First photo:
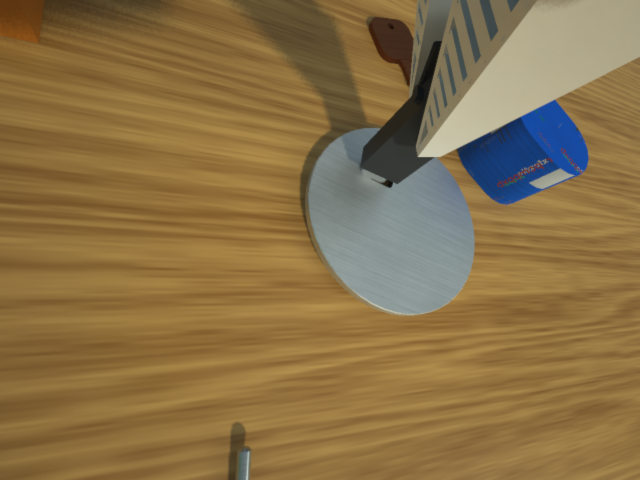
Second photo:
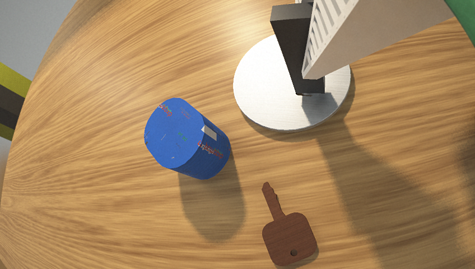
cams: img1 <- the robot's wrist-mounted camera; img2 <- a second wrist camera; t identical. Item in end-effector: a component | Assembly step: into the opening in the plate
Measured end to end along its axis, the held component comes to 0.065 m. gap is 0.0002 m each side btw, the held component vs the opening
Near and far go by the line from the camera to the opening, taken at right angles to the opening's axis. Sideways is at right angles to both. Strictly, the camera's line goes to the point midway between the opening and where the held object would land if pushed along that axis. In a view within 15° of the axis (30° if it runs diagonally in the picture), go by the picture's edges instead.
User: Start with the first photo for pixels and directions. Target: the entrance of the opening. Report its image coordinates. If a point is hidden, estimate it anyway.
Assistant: (381, 176)
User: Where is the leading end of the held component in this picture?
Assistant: (373, 172)
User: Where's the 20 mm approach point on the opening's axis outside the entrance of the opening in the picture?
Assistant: (411, 151)
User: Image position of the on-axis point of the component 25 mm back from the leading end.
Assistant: (410, 138)
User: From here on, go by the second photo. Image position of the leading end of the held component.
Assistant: (311, 90)
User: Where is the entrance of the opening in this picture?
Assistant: (305, 90)
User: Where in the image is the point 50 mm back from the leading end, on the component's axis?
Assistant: (298, 35)
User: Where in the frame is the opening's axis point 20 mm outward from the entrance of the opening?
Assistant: (300, 72)
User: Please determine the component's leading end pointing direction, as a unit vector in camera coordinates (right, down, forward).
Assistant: [0.38, 0.35, 0.86]
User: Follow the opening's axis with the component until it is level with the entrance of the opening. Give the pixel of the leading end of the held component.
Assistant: (311, 90)
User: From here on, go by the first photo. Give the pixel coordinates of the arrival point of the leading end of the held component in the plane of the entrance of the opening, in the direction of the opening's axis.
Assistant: (373, 172)
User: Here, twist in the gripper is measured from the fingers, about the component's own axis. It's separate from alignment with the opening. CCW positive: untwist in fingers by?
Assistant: +13°
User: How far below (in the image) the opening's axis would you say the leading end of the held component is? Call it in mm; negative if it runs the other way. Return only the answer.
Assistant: -3.6
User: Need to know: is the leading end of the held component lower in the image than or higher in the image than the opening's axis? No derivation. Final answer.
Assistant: Higher
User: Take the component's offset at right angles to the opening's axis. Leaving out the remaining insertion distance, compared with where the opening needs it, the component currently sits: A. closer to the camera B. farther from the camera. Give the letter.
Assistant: A
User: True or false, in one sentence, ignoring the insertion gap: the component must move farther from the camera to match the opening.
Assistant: True, it must move farther from the camera.
